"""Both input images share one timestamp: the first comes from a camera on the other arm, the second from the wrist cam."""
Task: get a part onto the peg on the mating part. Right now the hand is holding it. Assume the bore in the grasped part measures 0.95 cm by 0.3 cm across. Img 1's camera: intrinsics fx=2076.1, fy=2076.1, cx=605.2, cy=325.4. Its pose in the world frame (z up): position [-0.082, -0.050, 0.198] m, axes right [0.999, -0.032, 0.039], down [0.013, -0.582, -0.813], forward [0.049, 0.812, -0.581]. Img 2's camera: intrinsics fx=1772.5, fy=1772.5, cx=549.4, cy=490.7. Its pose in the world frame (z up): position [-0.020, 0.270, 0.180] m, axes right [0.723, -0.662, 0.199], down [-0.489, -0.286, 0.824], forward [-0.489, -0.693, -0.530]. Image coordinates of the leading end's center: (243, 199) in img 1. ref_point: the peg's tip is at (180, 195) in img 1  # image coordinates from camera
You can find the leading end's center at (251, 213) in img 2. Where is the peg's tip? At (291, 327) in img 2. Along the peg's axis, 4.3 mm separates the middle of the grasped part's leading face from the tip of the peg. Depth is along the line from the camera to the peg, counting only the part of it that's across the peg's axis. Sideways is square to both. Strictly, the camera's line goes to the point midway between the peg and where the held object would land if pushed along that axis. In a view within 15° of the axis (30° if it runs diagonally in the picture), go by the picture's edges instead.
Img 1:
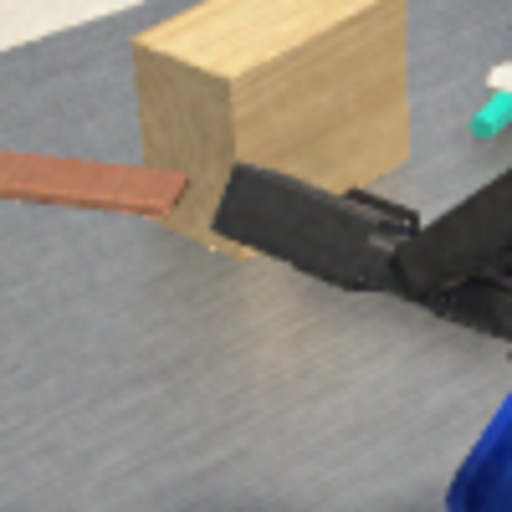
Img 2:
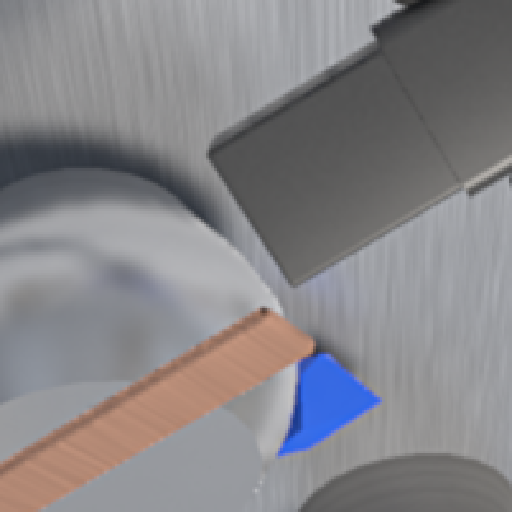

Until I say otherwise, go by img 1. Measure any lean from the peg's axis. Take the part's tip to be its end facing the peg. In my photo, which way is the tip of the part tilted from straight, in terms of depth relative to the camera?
Away from the camera

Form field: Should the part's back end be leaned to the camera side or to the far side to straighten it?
The back end should be leaned 4° to the far side.

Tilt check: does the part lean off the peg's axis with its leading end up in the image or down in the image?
Up

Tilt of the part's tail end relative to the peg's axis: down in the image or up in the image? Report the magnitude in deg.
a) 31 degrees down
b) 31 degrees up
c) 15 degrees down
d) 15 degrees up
c

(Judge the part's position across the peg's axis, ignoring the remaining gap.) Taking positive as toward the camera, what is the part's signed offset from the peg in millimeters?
-12.2 mm

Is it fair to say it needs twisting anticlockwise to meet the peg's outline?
Yes
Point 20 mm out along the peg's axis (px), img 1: (341, 214)
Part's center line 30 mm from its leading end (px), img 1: (457, 287)
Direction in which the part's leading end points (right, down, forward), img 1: [-0.92, -0.37, 0.15]
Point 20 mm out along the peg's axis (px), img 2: (447, 235)
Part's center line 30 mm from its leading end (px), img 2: (509, 60)
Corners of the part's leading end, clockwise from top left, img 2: (211, 137), (295, 268), (292, 290), (204, 153)
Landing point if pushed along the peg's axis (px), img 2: (219, 233)
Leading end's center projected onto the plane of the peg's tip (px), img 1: (210, 195)

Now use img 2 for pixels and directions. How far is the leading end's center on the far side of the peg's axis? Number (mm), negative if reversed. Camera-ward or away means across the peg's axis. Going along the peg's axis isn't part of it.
-2.7

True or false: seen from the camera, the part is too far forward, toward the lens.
True
